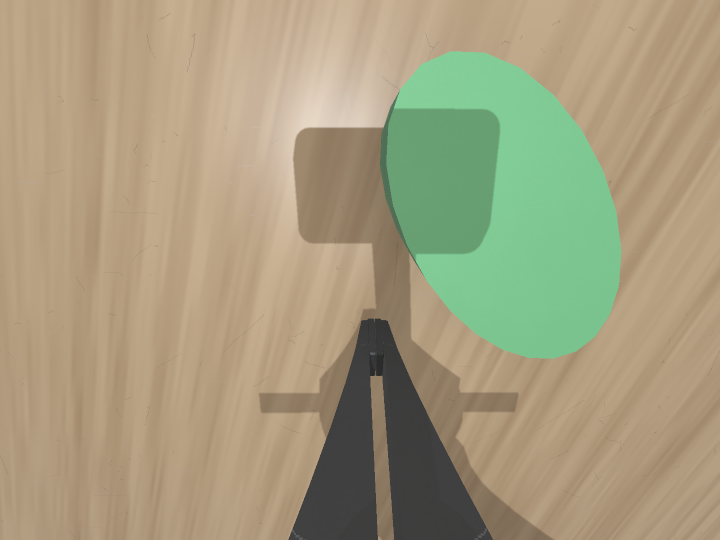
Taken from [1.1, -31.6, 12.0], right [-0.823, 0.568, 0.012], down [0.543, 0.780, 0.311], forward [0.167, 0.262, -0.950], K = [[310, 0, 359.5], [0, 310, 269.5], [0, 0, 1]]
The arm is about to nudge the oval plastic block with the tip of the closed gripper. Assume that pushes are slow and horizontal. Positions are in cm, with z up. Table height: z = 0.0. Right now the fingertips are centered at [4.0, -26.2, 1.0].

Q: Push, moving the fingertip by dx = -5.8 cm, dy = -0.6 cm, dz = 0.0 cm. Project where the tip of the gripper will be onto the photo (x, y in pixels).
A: [498, 236]

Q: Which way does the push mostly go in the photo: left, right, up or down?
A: right

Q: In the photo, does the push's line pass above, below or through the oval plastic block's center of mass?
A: Below it

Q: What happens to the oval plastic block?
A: It slides, and turns counterclockwise by about 15° (seen from above).
